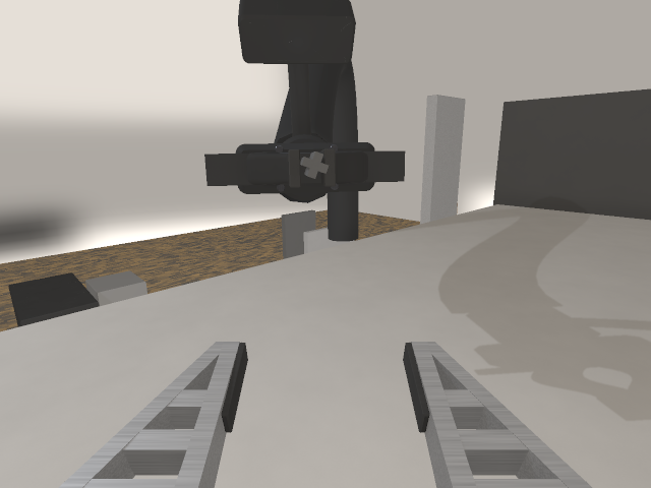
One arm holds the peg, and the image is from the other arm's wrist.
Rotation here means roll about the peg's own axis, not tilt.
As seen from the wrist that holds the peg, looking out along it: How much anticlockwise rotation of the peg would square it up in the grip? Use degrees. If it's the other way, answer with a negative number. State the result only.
-20

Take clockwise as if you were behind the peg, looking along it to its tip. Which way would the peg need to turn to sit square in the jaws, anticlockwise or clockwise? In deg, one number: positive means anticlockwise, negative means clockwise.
-20

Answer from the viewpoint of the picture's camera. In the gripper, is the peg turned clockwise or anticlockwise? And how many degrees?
clockwise, 20 degrees
